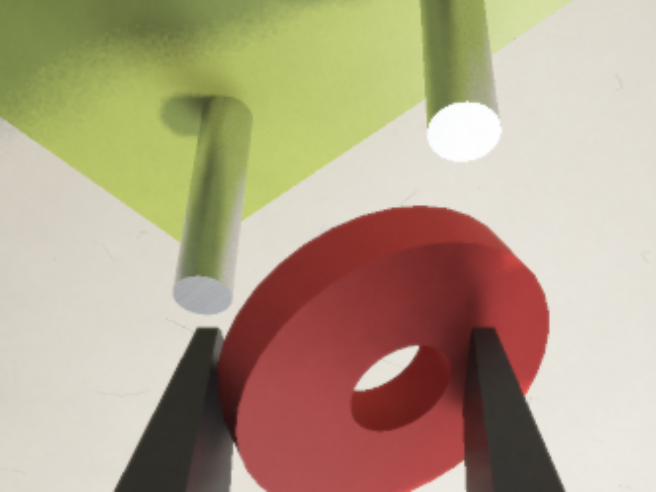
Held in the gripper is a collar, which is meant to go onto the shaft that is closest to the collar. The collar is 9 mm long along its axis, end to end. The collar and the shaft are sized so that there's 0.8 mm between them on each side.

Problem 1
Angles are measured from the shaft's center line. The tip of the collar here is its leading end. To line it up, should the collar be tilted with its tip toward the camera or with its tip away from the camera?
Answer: Tilt it 8.1° with its tip toward the camera.
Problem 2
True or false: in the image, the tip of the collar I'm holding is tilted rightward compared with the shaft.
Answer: False
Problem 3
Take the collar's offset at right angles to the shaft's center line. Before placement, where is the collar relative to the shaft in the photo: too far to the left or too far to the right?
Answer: It's too far to the left.
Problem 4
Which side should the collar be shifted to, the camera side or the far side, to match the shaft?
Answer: The far side, 7.9 mm.
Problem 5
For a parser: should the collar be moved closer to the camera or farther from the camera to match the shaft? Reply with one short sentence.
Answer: It should be moved farther from the camera.
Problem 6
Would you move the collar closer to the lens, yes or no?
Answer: No
